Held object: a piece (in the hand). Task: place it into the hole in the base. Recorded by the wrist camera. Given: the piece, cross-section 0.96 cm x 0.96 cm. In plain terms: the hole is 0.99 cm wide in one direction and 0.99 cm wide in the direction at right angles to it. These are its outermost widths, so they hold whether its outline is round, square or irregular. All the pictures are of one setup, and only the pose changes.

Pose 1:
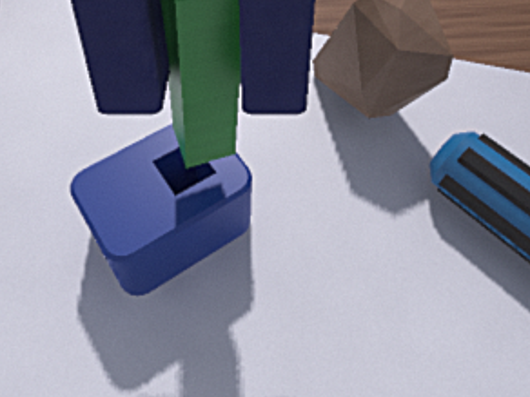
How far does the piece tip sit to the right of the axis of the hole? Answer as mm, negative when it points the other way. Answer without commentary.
+4.5
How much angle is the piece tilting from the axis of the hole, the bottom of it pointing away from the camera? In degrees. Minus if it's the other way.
-1
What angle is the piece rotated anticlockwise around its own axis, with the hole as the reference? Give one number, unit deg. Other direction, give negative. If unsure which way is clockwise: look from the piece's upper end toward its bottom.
-14
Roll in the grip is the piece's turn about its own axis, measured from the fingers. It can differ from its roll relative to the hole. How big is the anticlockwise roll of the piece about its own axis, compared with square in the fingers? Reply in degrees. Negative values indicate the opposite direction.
+20
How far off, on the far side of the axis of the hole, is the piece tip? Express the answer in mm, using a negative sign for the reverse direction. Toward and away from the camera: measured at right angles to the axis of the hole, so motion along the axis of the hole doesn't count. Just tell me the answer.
-1.1
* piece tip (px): [203, 141]
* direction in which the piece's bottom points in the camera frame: [-0.07, 0.59, 0.80]

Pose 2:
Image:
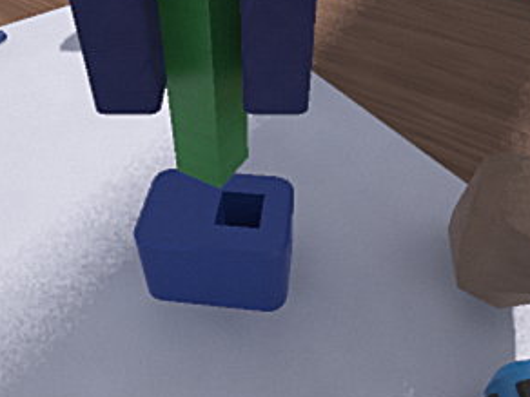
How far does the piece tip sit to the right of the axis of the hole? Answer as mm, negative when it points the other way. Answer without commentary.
-4.6
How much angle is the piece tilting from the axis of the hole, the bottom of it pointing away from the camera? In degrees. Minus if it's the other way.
-2
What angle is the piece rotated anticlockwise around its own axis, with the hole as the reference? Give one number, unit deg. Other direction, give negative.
-23
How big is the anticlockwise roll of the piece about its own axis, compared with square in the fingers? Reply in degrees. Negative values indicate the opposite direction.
-30
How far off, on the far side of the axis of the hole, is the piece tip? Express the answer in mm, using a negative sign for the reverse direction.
-6.1
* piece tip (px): [213, 163]
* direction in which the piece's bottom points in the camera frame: [0.01, 0.78, 0.62]

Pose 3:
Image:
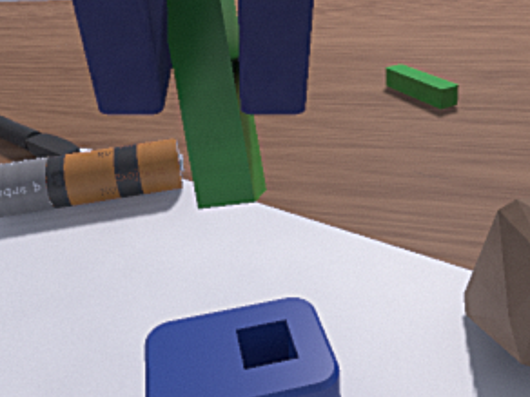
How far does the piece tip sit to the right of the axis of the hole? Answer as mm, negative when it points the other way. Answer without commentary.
-3.0
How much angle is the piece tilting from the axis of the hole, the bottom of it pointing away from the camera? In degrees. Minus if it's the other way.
-20
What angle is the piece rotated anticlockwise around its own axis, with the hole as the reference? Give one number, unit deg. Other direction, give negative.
-21
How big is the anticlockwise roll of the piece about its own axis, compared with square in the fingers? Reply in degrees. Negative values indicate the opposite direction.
-12
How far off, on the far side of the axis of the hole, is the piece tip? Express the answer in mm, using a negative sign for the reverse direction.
+3.6
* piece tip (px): [233, 199]
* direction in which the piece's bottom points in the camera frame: [0.17, 0.98, 0.06]

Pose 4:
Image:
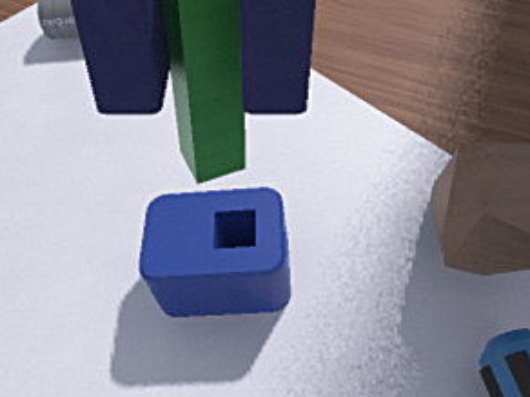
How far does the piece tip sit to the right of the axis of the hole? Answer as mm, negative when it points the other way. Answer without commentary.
-0.6
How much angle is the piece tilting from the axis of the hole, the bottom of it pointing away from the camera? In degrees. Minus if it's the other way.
-6
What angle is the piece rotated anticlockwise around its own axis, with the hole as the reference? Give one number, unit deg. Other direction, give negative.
+24
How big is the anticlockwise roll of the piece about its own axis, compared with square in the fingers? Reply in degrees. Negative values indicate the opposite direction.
+24
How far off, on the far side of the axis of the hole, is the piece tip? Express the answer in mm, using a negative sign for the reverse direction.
-2.2
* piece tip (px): [212, 159]
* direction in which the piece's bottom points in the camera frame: [0.00, 0.75, 0.66]

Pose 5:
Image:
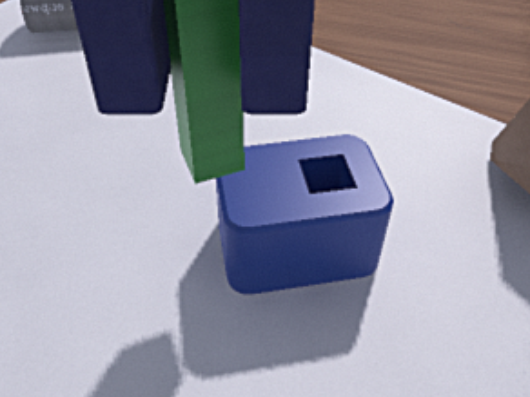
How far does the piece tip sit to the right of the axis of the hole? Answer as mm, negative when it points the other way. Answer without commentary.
-22.6
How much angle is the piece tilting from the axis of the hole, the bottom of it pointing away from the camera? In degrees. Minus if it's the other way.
0
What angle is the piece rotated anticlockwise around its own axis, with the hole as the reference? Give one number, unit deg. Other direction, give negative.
+12
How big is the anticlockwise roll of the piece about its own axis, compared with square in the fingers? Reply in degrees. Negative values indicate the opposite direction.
+22
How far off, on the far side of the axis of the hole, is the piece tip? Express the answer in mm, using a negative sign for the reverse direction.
-4.9
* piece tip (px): [212, 159]
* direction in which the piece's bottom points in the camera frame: [0.00, 0.75, 0.66]

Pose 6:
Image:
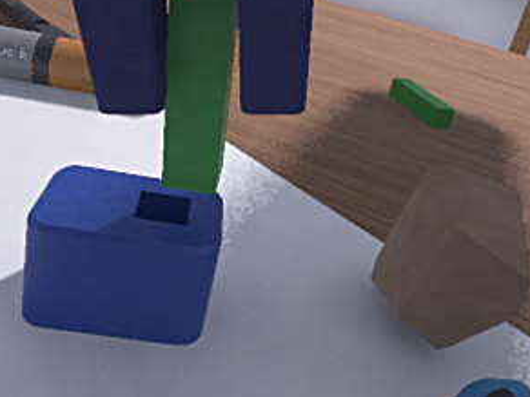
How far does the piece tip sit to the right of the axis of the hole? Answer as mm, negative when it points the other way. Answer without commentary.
+4.4
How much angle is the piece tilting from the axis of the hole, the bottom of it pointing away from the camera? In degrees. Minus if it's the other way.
+6
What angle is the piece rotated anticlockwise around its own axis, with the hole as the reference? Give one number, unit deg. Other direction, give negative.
-6
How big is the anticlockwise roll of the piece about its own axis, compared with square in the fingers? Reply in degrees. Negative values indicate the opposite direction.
-5
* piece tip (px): [193, 175]
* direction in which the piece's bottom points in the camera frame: [-0.12, 0.87, 0.48]

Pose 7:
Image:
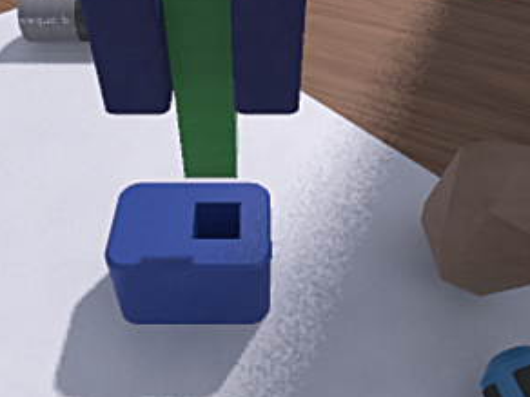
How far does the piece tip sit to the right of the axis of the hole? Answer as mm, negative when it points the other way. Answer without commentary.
0.0
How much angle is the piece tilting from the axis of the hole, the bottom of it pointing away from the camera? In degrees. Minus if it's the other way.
0
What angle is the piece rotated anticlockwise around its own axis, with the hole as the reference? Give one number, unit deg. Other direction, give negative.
0
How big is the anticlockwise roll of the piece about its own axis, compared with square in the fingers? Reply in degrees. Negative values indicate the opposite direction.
0
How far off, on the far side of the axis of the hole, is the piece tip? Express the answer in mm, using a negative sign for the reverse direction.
0.0
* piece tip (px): [212, 159]
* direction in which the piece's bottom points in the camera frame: [0.00, 0.75, 0.66]

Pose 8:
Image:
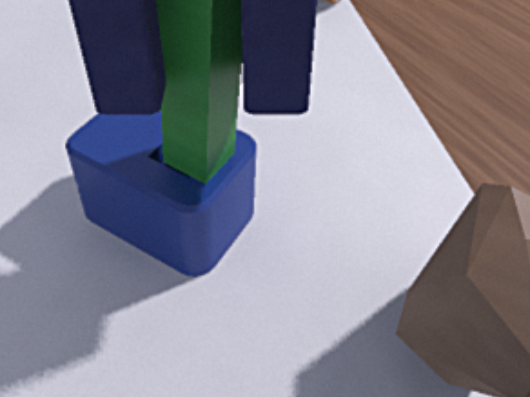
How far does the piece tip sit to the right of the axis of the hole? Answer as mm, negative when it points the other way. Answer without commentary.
+2.8
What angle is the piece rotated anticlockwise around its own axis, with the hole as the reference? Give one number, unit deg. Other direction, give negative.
0
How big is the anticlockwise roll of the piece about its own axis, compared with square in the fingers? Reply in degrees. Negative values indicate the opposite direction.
-31
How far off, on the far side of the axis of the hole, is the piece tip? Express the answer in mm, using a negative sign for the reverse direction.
-2.4
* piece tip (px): [199, 157]
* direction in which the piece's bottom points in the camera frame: [-0.08, 0.73, 0.67]
